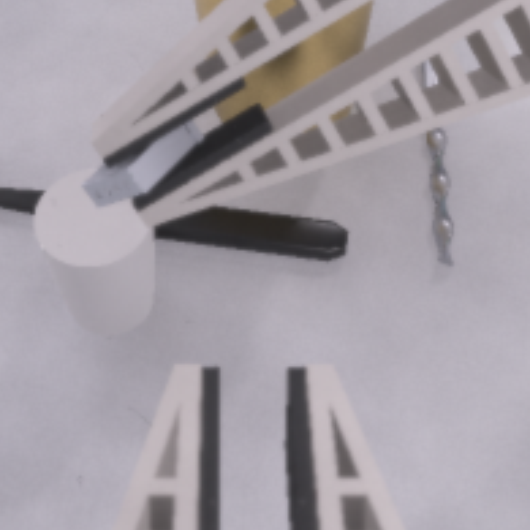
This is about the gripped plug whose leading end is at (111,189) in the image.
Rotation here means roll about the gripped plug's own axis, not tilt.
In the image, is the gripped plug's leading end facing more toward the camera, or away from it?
toward
